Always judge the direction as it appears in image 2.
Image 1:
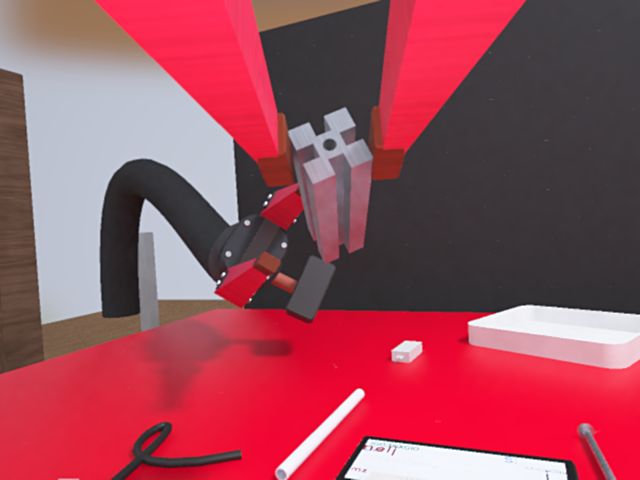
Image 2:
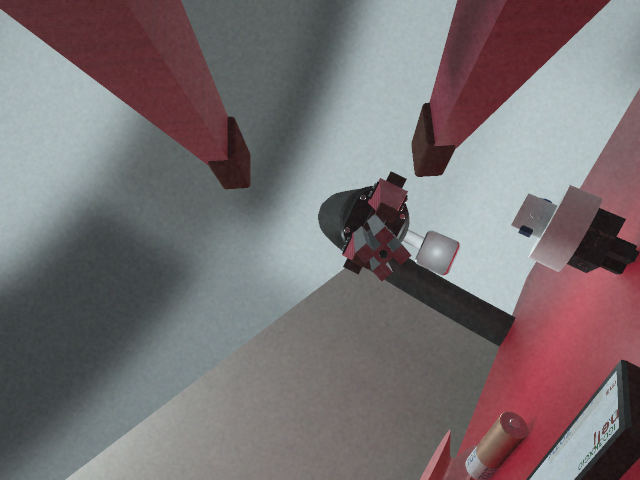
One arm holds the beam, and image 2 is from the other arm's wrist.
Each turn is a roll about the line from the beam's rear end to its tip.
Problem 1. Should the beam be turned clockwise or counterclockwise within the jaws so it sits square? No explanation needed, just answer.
counterclockwise

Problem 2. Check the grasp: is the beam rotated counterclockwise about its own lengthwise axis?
no
